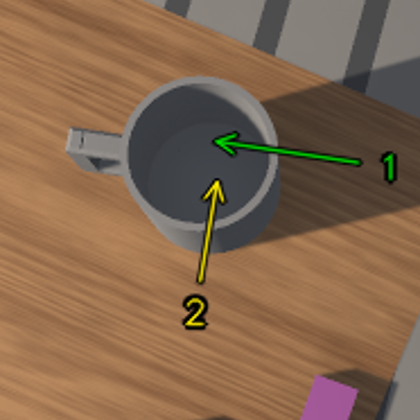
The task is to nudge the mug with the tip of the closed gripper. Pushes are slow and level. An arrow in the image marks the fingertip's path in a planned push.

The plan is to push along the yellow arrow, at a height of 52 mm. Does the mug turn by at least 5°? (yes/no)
yes
